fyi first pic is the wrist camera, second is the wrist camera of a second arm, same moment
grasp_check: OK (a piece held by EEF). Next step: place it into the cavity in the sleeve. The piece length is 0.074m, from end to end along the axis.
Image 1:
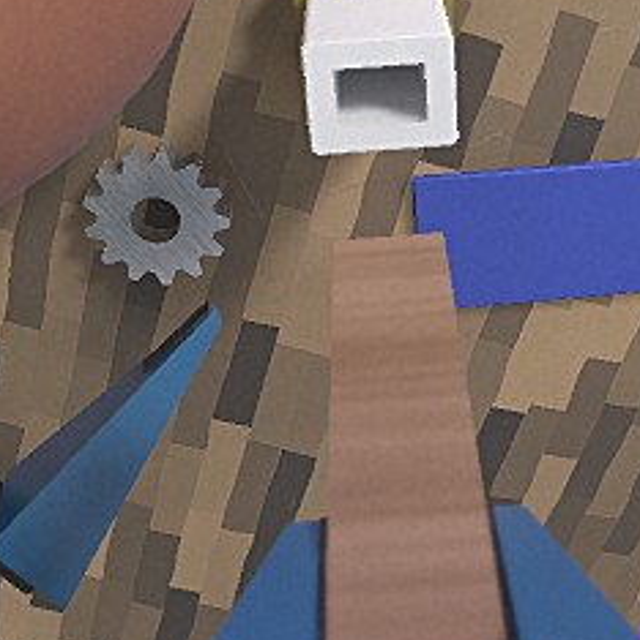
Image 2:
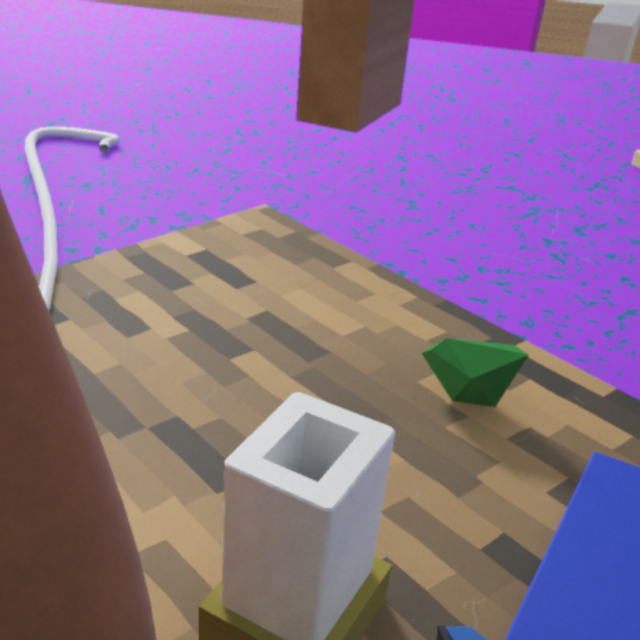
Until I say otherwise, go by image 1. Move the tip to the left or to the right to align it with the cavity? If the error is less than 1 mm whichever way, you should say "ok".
ok
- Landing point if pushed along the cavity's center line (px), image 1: (378, 100)
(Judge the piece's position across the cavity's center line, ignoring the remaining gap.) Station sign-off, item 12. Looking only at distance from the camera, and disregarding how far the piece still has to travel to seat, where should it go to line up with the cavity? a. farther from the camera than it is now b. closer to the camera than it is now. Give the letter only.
b
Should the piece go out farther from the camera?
No
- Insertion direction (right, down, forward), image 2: [0.01, 0.82, 0.57]
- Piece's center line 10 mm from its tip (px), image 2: (356, 39)
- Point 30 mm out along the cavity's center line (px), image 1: (386, 162)
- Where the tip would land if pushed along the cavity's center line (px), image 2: (314, 448)
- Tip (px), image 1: (390, 266)
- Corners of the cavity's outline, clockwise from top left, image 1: (332, 69), (425, 62), (428, 121), (337, 128)
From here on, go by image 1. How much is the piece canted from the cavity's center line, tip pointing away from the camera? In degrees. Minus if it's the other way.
0
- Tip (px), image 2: (349, 112)
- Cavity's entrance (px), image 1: (380, 95)
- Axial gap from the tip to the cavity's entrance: 62.6 mm
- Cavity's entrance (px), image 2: (311, 445)
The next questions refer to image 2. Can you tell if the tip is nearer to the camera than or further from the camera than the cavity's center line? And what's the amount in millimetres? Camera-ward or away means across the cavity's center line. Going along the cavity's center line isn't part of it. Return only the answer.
0.9 mm nearer
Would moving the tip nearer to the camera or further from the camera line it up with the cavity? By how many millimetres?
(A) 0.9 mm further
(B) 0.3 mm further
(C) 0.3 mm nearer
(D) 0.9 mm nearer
A
